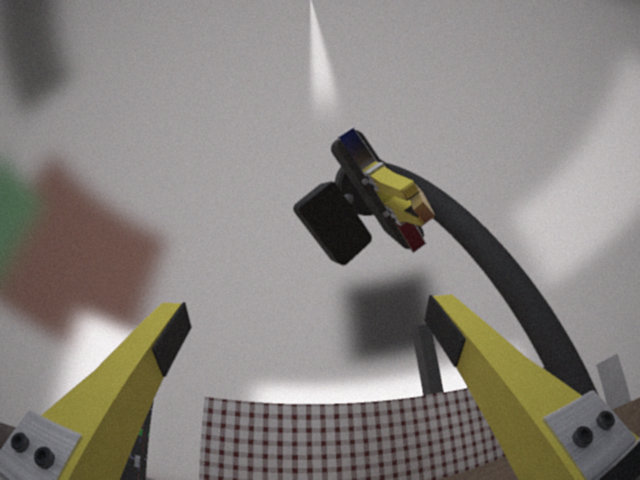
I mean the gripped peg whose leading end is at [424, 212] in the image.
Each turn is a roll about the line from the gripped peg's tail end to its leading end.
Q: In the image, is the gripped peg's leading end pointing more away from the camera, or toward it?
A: toward
